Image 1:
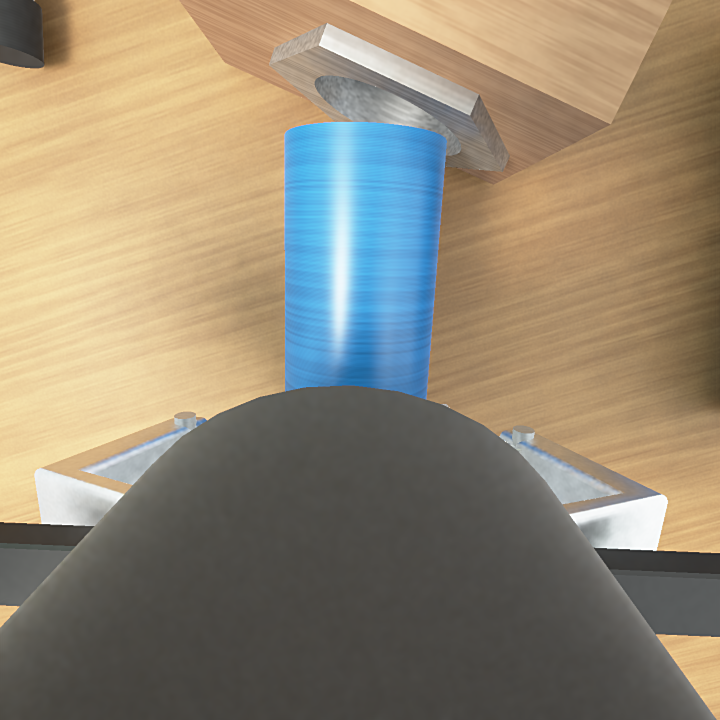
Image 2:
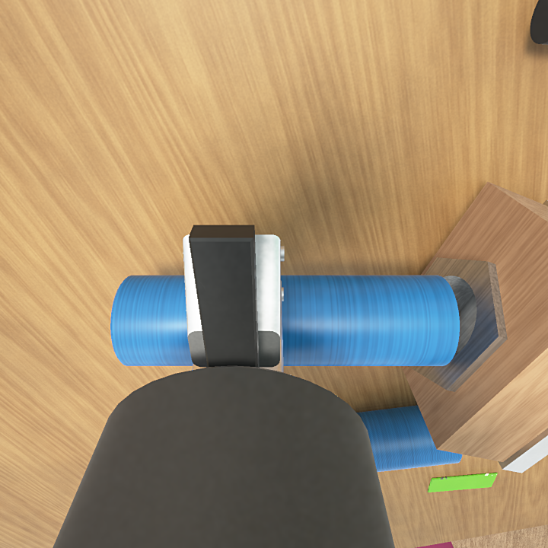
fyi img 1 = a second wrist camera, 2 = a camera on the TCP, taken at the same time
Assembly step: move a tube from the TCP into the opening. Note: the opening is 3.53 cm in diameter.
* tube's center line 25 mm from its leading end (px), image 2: (371, 319)
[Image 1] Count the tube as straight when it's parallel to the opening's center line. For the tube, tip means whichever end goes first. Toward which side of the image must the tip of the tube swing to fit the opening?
Right
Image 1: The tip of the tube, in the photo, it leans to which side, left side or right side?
left
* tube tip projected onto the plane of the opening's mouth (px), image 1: (379, 106)
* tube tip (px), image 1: (365, 140)
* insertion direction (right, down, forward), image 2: [0.94, 0.27, 0.23]
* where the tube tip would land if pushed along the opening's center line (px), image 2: (452, 324)
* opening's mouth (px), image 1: (388, 119)
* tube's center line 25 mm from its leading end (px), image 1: (361, 260)
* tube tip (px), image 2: (436, 319)
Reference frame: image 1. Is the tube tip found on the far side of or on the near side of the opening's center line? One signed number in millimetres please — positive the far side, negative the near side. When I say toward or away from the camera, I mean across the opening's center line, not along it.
-6.4
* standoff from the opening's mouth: 7.2 mm
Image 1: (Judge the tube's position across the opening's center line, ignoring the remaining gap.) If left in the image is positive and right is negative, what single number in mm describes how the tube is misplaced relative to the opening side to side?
+2.9 mm
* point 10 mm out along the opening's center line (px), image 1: (370, 163)
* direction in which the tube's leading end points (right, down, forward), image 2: [1.00, 0.00, 0.00]
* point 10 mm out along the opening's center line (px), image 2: (420, 311)
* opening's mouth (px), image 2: (441, 317)
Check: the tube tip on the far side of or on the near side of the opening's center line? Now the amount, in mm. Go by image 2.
6.9 mm to the near side
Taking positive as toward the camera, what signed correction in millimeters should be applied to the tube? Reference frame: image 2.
-6.9 mm
